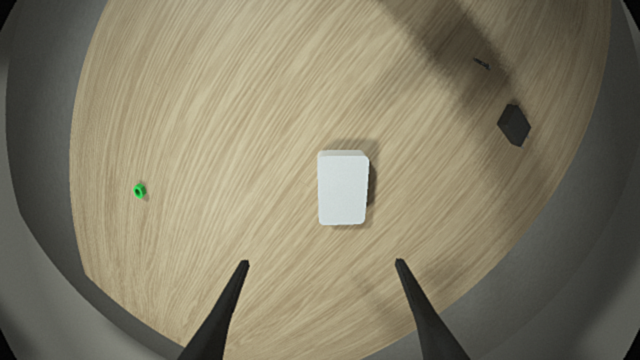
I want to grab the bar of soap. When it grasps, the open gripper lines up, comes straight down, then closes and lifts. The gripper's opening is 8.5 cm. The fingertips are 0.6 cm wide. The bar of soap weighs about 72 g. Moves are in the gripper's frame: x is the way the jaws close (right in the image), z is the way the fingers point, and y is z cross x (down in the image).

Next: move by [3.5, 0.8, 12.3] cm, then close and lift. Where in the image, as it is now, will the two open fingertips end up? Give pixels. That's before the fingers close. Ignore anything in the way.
[314, 188] and [391, 187]

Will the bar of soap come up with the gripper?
Yes

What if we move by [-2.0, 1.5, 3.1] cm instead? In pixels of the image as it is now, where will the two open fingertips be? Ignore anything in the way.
[238, 247] and [353, 249]

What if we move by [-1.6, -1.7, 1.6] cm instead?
[227, 223] and [367, 223]
